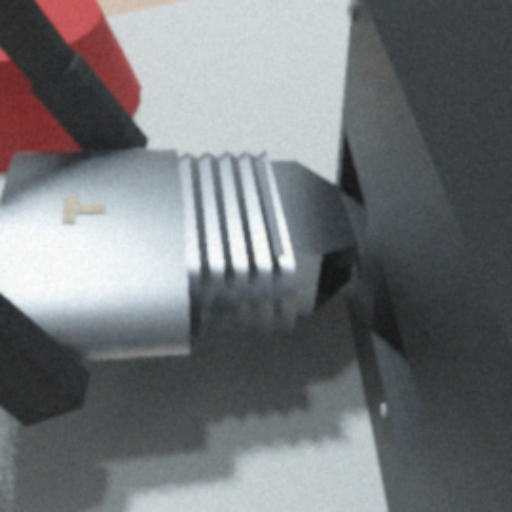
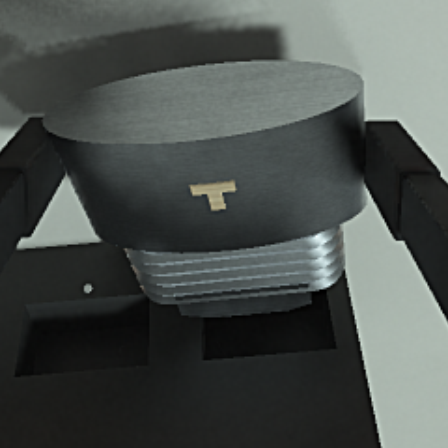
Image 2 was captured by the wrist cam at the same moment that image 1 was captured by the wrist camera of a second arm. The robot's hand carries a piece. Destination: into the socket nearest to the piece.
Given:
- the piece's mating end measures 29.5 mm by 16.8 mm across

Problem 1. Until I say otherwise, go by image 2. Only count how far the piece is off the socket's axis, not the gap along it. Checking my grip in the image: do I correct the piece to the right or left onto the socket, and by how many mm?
Right, 3.6 mm
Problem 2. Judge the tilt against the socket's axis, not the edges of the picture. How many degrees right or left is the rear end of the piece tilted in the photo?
5° left.
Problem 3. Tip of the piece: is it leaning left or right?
Right.
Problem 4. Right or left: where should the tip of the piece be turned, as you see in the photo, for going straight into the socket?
left
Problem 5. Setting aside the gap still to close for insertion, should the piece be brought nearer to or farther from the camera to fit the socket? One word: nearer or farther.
nearer
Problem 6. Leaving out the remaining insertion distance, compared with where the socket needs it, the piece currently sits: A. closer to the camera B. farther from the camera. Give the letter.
B
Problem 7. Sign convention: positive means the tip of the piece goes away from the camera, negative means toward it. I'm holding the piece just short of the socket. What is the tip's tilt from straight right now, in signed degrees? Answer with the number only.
3
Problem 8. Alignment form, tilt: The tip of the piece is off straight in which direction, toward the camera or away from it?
The tip is off straight by 3° away from the camera.
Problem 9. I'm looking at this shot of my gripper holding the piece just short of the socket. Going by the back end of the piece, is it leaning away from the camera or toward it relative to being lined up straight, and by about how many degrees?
Toward the camera, 3°
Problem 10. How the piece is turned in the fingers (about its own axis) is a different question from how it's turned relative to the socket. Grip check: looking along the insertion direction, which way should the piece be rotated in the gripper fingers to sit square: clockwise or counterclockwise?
Clockwise
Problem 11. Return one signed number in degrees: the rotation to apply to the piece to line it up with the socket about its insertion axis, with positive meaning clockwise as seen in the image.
-2
